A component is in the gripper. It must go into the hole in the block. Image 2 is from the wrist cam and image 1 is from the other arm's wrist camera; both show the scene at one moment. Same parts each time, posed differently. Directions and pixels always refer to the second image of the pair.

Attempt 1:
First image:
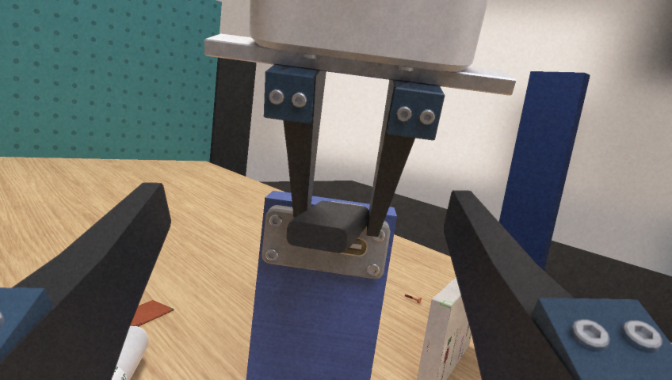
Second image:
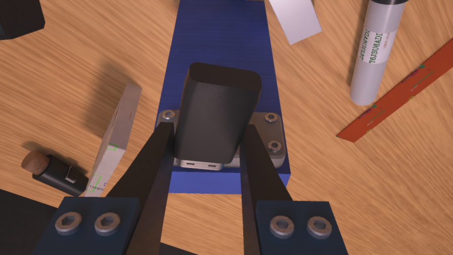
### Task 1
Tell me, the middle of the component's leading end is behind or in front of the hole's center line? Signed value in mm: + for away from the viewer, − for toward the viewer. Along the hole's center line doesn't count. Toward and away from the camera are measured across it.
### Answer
-17.6
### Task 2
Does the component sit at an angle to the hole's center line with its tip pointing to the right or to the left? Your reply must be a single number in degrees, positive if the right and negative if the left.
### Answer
-11
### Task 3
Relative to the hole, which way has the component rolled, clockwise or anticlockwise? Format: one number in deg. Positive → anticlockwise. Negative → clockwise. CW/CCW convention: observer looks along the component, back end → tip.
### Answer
+3
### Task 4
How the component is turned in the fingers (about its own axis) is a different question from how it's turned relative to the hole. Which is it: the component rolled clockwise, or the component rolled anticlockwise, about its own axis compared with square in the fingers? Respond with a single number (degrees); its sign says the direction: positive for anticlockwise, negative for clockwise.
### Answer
+3
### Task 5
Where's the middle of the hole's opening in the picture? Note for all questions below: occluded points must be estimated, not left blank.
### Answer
[199, 133]
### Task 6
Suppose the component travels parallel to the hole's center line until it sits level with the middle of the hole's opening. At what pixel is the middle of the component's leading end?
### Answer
[200, 164]

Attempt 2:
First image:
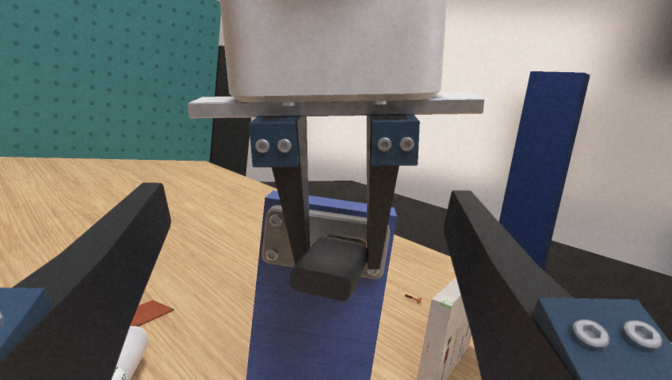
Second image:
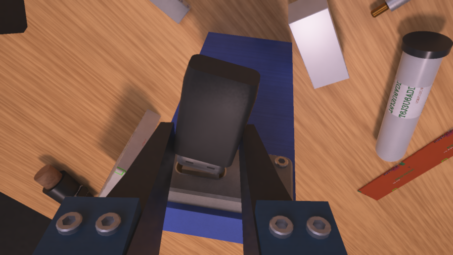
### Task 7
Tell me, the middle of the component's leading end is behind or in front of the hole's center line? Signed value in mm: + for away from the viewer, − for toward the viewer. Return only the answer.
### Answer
-0.1
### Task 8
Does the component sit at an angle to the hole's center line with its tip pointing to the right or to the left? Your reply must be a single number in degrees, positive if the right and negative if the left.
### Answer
-9
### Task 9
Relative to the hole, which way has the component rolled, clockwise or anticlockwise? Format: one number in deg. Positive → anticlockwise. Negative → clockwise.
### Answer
-1
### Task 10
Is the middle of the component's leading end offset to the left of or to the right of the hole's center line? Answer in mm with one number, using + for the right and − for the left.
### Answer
0.0
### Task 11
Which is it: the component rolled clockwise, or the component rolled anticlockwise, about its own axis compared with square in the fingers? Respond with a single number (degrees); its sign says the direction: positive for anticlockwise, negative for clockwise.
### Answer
-9
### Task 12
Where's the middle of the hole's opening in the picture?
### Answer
[200, 168]
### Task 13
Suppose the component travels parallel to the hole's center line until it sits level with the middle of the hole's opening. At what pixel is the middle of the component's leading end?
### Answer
[200, 168]

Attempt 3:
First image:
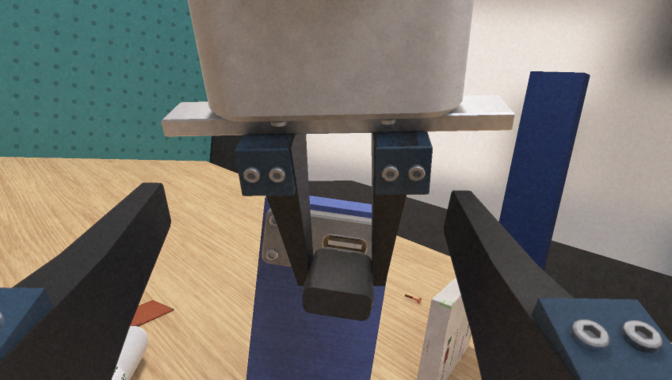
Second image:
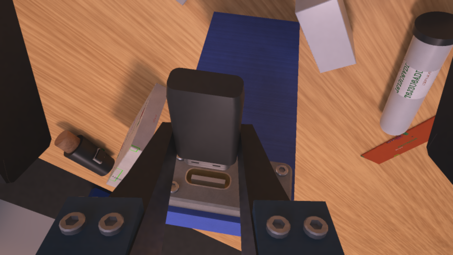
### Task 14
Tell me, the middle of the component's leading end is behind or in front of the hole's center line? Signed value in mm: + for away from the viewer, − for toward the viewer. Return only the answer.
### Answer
0.0
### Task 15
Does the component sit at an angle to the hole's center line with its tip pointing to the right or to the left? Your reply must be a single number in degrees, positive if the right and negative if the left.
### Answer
0
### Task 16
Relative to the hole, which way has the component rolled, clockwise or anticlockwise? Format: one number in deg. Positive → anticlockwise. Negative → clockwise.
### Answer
0
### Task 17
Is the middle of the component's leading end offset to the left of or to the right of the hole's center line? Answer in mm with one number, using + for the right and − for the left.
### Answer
0.0
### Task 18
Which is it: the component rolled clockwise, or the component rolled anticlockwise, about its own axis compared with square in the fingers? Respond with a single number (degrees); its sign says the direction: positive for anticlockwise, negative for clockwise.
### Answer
-9
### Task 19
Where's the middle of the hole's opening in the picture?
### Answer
[208, 178]
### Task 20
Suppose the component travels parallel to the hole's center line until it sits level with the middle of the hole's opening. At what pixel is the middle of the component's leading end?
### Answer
[208, 178]

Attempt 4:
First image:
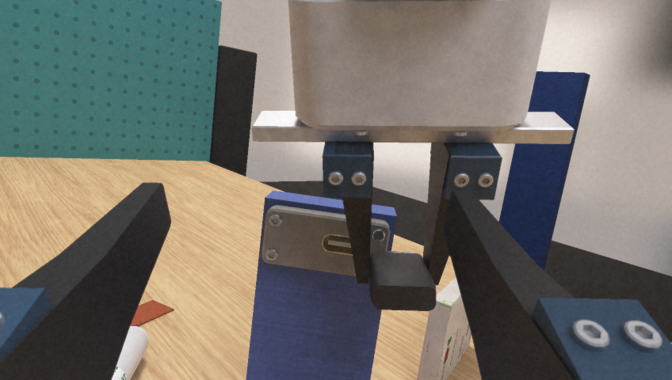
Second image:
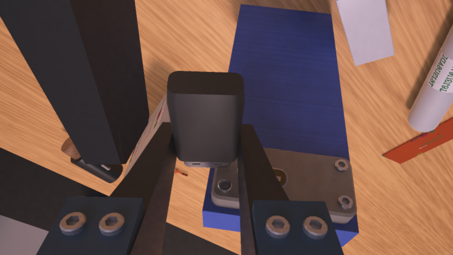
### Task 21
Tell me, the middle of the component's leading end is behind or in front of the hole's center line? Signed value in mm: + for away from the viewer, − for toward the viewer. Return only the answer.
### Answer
+2.1
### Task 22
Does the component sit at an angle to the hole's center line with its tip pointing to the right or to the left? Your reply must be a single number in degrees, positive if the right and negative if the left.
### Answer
0
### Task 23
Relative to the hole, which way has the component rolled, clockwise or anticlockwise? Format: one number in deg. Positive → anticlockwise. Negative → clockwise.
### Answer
+7
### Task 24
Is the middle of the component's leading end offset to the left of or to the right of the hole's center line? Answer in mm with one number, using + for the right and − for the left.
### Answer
-24.3
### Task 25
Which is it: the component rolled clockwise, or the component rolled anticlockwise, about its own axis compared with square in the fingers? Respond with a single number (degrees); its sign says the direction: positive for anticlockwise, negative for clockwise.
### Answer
0
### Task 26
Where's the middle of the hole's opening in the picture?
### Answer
[262, 175]
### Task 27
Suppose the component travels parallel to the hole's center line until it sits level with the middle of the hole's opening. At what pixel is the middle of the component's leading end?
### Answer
[207, 164]

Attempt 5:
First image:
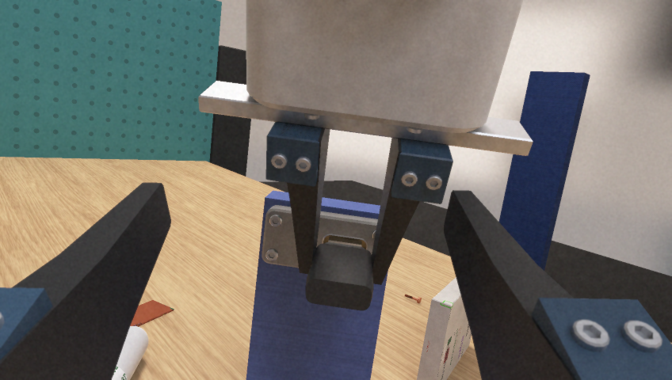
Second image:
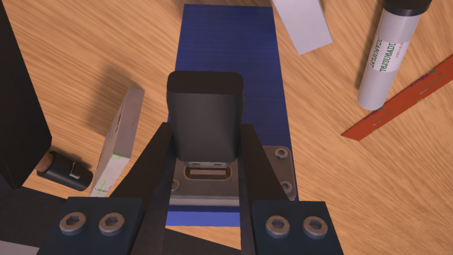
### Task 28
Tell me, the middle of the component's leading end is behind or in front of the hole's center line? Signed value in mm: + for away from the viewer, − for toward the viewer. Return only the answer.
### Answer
0.0
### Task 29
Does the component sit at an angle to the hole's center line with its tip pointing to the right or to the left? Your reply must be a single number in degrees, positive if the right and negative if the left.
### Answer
0
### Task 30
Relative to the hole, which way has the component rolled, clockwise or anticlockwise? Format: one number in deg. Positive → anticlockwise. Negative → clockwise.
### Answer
0
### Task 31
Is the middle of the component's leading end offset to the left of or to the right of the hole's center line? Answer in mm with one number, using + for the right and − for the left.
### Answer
0.0
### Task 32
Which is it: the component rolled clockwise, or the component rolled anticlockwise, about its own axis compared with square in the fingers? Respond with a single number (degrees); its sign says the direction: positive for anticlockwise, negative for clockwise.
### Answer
0
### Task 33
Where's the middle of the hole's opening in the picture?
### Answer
[207, 171]
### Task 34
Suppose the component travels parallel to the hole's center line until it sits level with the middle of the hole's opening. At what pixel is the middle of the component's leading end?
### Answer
[207, 171]

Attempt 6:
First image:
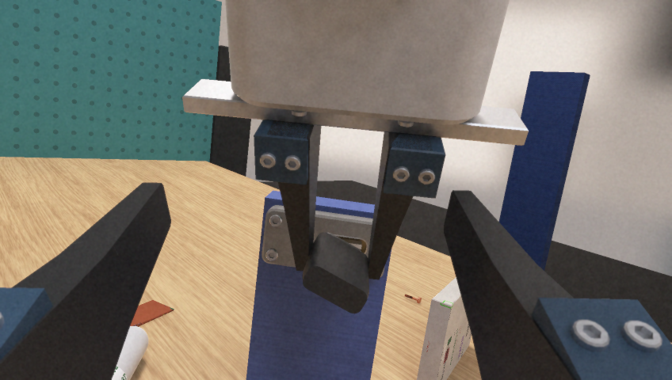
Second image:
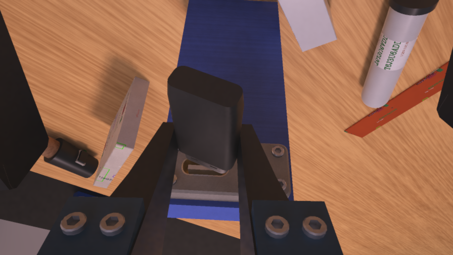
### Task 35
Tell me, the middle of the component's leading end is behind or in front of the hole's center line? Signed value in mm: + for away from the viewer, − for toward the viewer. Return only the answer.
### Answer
-2.7
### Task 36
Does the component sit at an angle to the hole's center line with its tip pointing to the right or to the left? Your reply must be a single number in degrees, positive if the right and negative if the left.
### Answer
0
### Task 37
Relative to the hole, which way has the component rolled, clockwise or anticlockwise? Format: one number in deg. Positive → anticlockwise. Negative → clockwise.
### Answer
-22
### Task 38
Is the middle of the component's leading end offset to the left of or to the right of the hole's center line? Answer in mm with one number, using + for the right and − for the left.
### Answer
+1.3
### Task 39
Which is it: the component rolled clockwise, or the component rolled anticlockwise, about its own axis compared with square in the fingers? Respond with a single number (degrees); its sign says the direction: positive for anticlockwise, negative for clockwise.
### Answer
-24
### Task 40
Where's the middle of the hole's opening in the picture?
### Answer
[205, 166]
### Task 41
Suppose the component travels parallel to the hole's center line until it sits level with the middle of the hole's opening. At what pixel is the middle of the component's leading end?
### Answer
[208, 171]
